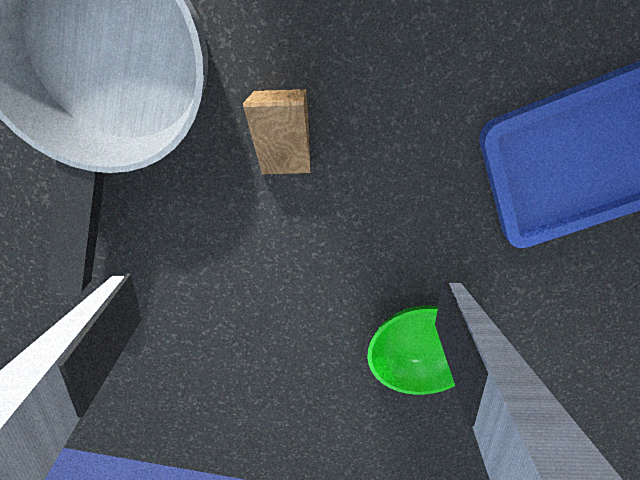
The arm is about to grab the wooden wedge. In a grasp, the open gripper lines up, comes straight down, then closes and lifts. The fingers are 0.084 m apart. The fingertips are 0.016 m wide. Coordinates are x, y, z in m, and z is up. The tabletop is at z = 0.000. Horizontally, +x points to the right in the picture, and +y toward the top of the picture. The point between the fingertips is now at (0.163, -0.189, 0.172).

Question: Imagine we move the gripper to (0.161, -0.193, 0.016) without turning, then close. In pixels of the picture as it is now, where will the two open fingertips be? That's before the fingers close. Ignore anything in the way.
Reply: (236, 149) and (375, 151)

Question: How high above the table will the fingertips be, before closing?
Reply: 0.016 m

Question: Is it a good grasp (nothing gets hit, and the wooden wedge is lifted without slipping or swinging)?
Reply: Yes

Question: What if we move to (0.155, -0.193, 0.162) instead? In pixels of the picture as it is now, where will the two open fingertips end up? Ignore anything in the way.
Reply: (125, 288) and (402, 293)

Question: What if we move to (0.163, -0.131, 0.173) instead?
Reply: (79, 73) and (475, 79)

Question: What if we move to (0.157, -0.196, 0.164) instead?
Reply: (130, 297) and (407, 302)
